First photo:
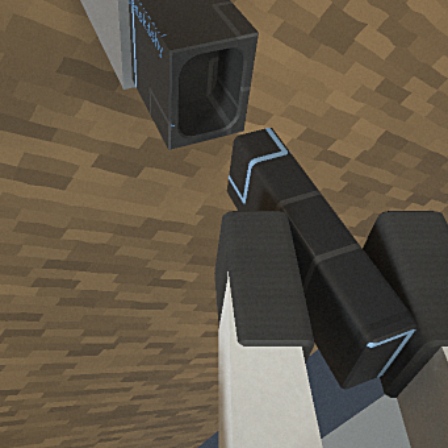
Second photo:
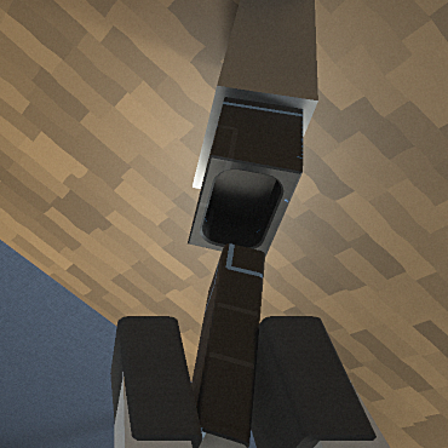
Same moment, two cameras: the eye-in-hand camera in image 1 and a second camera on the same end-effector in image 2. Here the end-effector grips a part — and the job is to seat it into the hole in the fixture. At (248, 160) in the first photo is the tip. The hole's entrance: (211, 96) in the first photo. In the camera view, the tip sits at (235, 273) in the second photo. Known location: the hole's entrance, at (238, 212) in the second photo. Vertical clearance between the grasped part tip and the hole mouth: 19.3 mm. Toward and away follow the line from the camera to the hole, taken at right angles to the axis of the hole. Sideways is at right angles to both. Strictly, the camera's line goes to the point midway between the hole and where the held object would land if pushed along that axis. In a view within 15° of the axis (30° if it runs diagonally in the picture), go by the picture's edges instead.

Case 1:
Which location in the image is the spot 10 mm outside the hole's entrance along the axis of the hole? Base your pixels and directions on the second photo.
(234, 241)
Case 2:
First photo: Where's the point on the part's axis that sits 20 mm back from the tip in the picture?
(304, 247)
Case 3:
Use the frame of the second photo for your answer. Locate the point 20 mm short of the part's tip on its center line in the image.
(224, 354)
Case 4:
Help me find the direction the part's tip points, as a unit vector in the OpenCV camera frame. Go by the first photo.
[-0.33, -0.67, 0.66]
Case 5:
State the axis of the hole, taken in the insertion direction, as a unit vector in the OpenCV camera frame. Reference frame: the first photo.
[-0.33, -0.67, 0.66]
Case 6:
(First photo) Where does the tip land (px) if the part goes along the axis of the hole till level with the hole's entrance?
(206, 97)
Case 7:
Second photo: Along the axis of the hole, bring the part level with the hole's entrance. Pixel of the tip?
(243, 213)
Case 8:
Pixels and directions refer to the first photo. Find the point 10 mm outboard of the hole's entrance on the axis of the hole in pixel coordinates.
(231, 126)
